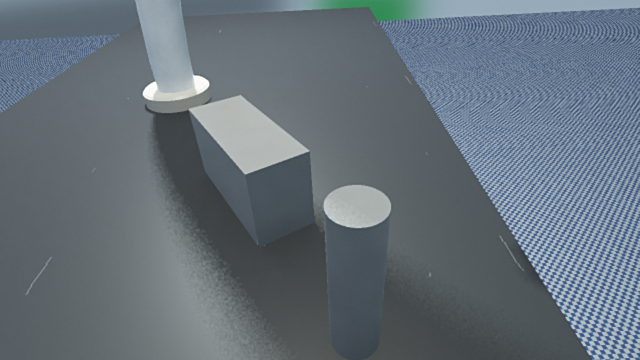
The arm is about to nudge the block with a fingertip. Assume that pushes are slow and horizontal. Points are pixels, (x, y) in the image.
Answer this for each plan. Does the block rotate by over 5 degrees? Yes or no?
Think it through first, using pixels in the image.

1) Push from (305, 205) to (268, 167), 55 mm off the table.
Center of mass: (248, 163)
Looking along the push, its line passes 1 mm left of the center of mass.
That leaves almost no lever to turn it.
Answer: No
